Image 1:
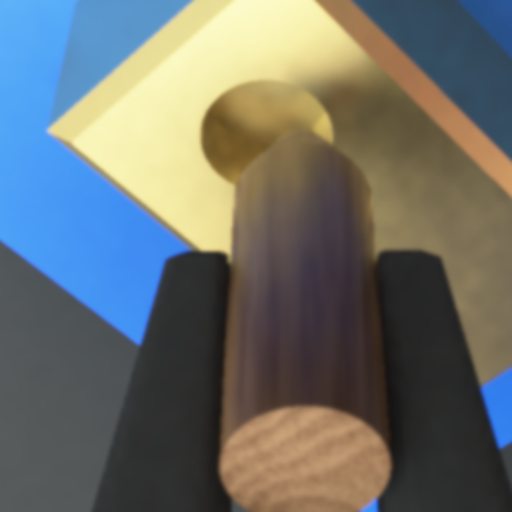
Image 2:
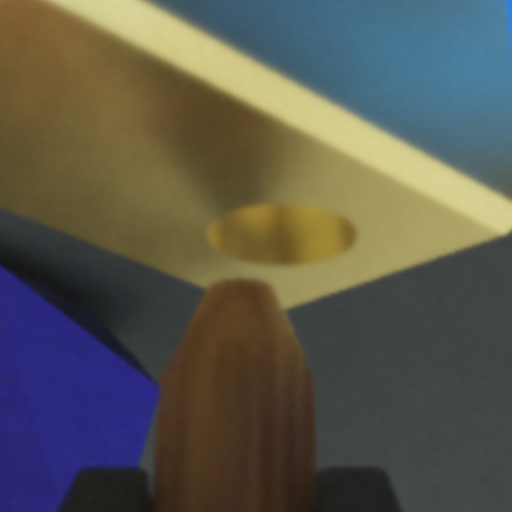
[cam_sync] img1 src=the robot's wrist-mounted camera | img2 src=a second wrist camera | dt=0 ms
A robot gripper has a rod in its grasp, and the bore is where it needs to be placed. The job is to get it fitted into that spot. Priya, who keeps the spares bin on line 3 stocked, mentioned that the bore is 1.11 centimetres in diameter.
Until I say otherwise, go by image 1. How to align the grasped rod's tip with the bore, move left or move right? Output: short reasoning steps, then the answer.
Tip at [301, 155], bore at [266, 137]
Gap along the axis ≈ 3.8 mm
Pushed straight in, it lands at [301, 129]
Its miss has a component of 35.6 px right
Scale that way ≈ 12.03 px/mm
Offset = 35.6 / 12.03 = 3.0 mm
Final answer: left
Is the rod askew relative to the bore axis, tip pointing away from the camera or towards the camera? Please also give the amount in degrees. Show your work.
If it were straight, the rod would be seen about 34° from end-on
It's seen about 34° from end-on
Its rear end leans 34 - 34 = 0°
Final answer: 0°
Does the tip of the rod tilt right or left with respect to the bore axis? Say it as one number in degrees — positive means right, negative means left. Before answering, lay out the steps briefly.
Tip at [301, 155]
30 mm back along its center line: [304, 409]
If it were straight, that would be at [303, 409]
The difference has a component of 1.4 px right
At about 15.09 px/mm, that's 1.4 / 15.09 = 0.1 mm
Its rear end leans asin(0.1 / 30) = 0° that way
Final answer: 0
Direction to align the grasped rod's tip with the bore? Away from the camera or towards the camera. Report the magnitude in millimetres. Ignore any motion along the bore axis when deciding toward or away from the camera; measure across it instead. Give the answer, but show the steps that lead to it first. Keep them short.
Image 1: tip at [301, 155], bore at [266, 137]
Image 2: tip at [241, 291], bore at [282, 236]
Let g be the gap along the axis, d the offset away from image 1's camera, and s the offset to the right in image 1
s ≈ 3.0 mm
In image 1 it looks 1.3 mm out along the axis: 0.54 g + 0.84 d - 0.02 s = 1.3
In image 2 it looks 3.8 mm out along the axis: 0.92 g - 0.39 d = 3.8
Solving: g = 3.8 mm, d = -0.8 mm
Final answer: away, 0.8 mm
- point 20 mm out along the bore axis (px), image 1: [262, 287]
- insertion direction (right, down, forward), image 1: [0.00, -0.67, 0.74]
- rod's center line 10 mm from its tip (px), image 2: [236, 437]
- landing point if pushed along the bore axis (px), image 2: [242, 240]
